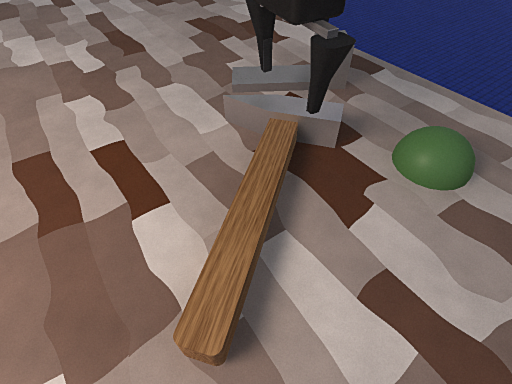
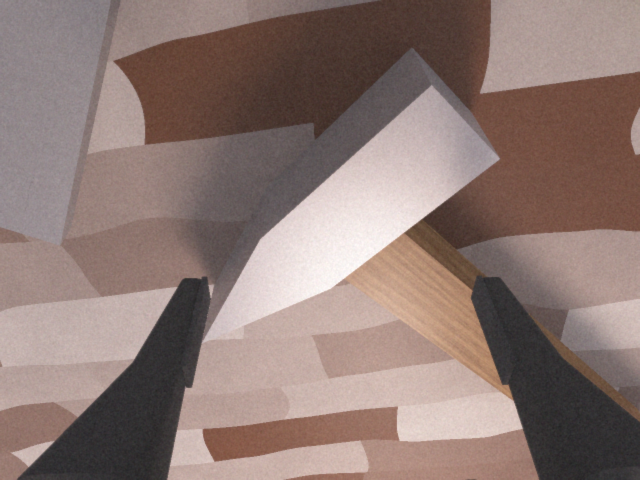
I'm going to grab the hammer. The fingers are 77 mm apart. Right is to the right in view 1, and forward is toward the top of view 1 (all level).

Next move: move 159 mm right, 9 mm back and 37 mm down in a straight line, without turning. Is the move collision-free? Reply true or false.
false
